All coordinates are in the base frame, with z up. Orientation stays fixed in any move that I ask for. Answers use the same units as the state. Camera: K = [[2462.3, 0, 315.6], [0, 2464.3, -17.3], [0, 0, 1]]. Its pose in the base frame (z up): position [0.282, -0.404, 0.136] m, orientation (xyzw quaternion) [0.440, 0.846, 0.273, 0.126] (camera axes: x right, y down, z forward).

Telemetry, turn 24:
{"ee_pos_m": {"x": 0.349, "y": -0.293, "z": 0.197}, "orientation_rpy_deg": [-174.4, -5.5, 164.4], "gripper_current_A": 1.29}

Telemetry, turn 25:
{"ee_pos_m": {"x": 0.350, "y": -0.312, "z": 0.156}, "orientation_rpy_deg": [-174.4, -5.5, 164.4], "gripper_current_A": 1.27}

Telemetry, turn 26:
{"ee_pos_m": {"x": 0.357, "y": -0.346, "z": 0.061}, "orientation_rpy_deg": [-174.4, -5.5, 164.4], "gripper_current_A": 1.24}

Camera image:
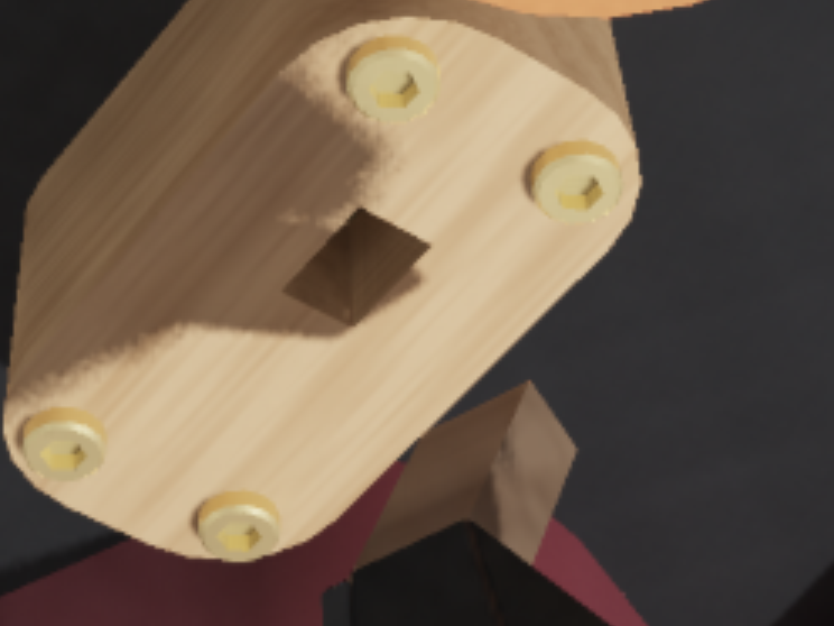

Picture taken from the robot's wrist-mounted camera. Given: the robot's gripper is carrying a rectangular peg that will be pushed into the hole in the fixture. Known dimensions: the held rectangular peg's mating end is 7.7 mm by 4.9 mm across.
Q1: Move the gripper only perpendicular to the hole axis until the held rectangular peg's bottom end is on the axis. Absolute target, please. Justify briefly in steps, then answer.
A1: Now at {"x": 0.357, "y": -0.346, "z": 0.061}
Move by {"x": 0.005, "y": -0.006, "z": 0.000}
x: 0.357 + 0.005 = 0.362
y: -0.346 - 0.006 = -0.352
z: 0.061 + 0.000 = 0.061
Answer: {"x": 0.362, "y": -0.352, "z": 0.061}
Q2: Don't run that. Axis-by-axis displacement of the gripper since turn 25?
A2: {"x": 0.007, "y": -0.034, "z": -0.095}
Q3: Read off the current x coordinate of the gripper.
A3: 0.357
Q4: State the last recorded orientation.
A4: [-174.4, -5.5, 164.4]
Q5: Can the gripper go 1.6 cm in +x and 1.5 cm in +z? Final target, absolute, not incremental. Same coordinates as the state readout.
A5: {"x": 0.373, "y": -0.346, "z": 0.076}
